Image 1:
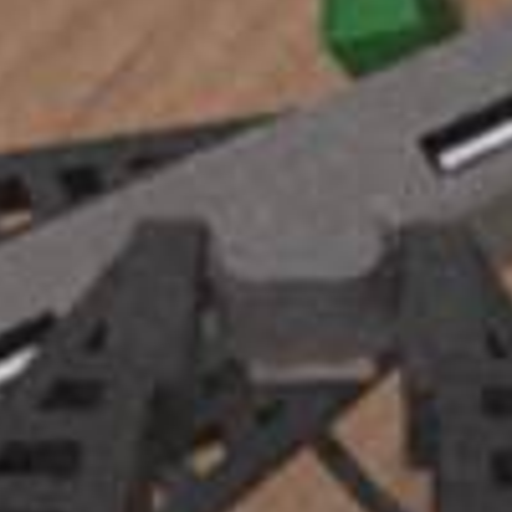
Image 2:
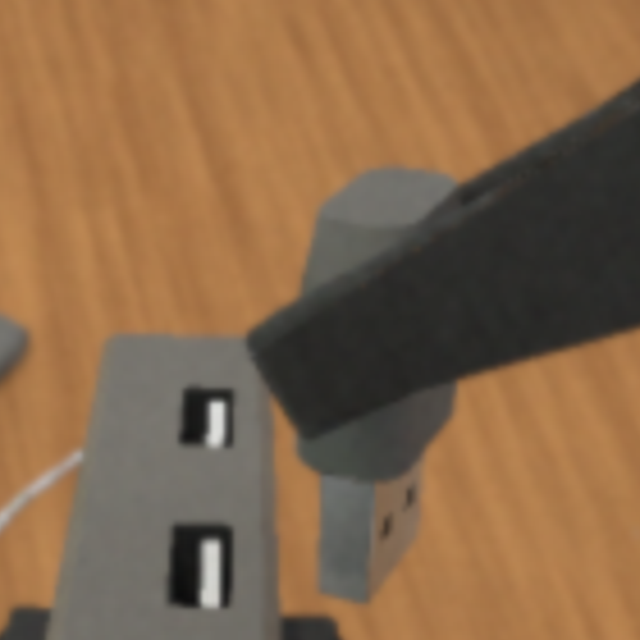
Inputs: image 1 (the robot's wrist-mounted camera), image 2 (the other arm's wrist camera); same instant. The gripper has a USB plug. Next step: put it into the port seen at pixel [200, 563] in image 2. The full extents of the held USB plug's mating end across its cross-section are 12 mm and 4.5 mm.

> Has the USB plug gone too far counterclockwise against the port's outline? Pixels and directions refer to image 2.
No
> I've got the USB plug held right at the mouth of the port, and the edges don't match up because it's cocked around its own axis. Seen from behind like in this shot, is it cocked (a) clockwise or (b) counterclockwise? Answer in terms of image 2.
a
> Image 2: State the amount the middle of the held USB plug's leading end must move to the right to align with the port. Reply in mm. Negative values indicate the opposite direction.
-13.9
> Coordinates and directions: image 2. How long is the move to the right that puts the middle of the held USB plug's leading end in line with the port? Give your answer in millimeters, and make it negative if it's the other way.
-13.9
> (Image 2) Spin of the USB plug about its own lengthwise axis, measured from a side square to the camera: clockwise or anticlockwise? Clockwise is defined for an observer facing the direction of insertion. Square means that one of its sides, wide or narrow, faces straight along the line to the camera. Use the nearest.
Clockwise
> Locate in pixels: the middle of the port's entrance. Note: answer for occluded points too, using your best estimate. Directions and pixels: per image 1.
(249, 242)
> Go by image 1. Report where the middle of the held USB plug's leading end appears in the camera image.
(311, 358)
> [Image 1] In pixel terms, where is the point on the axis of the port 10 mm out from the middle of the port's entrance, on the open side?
(244, 205)
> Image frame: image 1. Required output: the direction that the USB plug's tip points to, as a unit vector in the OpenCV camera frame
[0.00, 0.43, 0.90]
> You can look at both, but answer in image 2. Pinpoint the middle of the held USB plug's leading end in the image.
(369, 564)
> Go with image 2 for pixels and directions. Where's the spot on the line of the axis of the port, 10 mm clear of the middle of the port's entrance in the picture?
(203, 457)
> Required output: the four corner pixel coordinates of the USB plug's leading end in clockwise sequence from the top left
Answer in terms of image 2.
(370, 524), (419, 536), (368, 607), (315, 594)
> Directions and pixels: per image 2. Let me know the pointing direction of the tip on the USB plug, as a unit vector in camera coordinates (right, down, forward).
[0.01, 0.84, 0.53]
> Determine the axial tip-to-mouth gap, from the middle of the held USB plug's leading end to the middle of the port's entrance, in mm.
0.4 mm
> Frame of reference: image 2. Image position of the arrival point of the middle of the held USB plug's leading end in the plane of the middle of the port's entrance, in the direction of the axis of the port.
(368, 568)
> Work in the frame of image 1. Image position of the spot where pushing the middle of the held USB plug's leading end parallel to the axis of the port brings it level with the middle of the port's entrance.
(311, 359)
